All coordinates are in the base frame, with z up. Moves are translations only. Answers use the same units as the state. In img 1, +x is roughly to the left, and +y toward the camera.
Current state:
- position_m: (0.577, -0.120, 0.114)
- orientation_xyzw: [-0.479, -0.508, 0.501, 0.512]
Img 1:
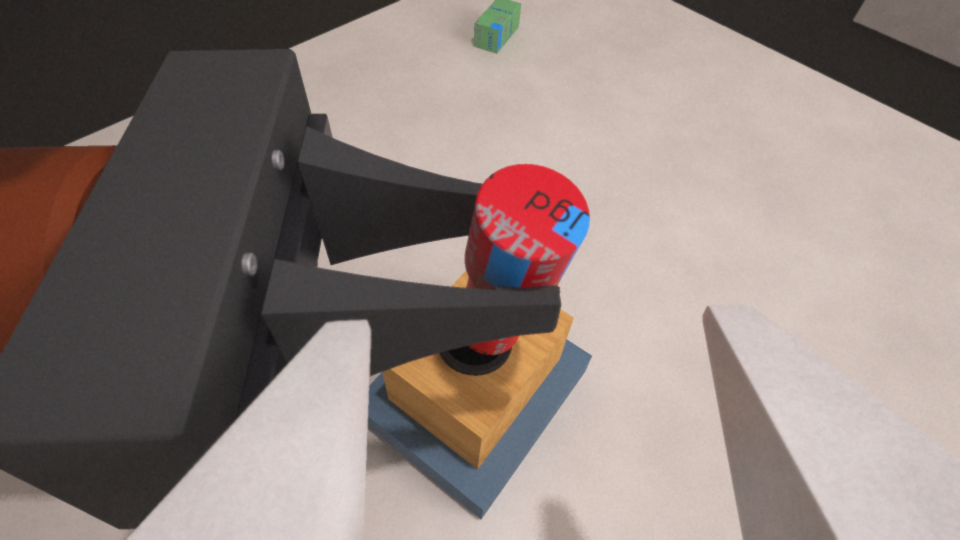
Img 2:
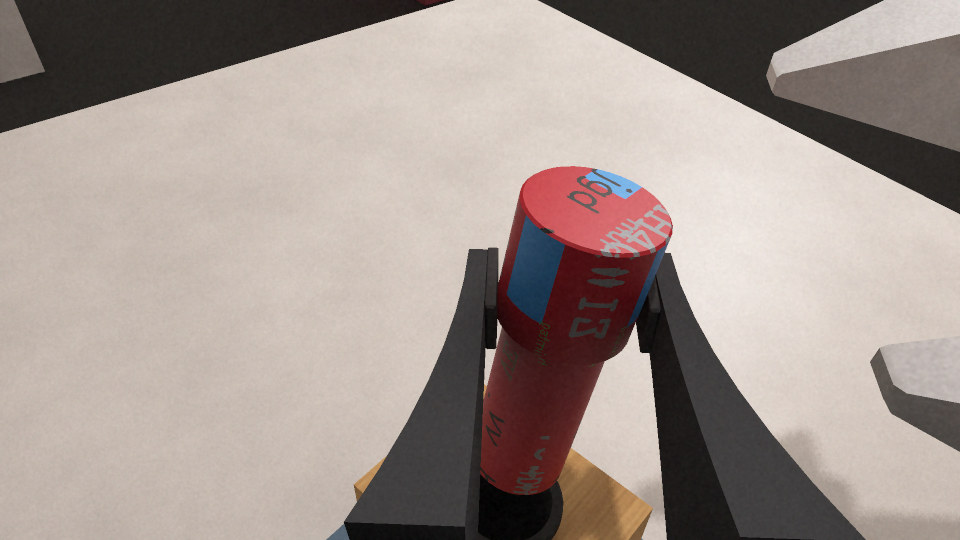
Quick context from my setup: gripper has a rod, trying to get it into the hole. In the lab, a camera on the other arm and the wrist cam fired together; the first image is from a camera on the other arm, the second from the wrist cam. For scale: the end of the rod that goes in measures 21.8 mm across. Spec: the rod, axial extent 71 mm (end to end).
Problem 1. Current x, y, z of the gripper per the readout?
(0.577, -0.120, 0.114)
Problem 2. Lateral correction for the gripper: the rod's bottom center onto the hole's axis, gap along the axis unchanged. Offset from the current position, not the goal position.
(0.005, -0.002, 0.000)
